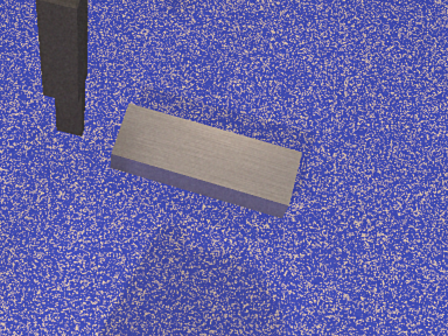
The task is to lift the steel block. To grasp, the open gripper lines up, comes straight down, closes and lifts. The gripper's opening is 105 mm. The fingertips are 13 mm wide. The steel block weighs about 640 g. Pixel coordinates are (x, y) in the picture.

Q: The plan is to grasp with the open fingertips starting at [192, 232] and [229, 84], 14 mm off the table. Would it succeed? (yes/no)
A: yes
